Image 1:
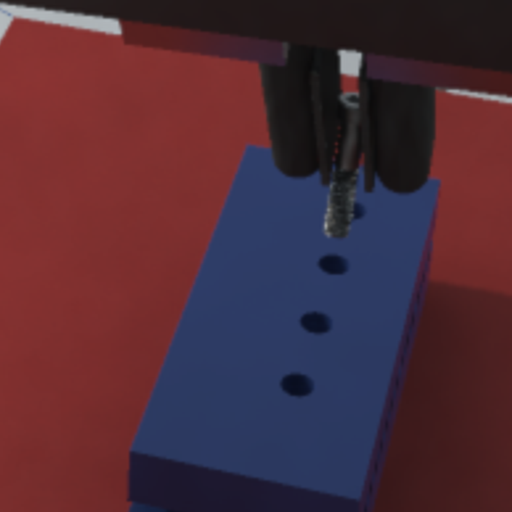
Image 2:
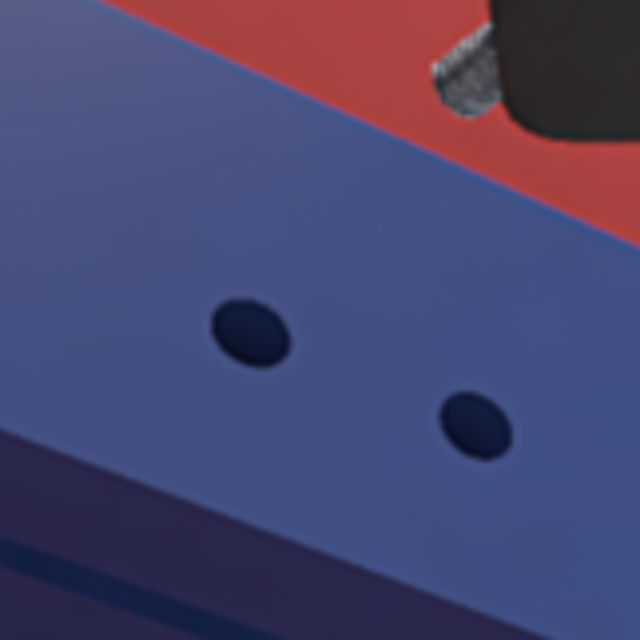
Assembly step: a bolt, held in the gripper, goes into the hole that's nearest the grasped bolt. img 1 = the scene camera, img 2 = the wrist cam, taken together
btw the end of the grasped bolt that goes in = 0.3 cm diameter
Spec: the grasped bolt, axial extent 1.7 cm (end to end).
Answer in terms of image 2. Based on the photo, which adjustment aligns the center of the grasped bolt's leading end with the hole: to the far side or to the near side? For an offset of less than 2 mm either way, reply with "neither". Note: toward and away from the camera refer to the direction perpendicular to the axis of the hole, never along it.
Far side
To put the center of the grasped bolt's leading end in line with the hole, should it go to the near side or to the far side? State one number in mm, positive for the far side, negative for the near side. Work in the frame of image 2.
2.7
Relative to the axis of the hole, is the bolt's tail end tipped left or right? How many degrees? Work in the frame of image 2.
12° right
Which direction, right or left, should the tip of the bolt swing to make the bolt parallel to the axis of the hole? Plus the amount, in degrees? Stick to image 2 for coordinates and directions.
12° right
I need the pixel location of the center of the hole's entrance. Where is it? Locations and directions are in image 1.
(297, 384)
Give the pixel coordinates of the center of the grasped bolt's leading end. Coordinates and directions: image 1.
(336, 232)
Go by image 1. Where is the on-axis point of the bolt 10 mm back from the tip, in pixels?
(348, 153)
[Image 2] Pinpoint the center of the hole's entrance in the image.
(251, 333)
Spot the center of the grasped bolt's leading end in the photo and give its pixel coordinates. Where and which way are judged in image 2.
(457, 90)
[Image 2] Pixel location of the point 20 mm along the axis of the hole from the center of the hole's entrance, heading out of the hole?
(433, 90)
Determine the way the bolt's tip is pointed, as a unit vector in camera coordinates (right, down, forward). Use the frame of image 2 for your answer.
[-0.72, 0.42, 0.54]
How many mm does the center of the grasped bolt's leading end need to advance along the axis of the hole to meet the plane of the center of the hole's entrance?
23.3 mm
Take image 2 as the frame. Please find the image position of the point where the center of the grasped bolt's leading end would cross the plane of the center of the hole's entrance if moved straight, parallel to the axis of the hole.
(239, 377)
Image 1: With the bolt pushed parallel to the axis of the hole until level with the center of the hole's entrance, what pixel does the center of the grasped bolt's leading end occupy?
(320, 389)
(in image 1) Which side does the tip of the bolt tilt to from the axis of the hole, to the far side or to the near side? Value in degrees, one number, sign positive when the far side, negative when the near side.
-11
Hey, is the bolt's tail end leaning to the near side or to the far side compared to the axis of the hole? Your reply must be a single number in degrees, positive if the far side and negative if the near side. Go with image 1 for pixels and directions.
11
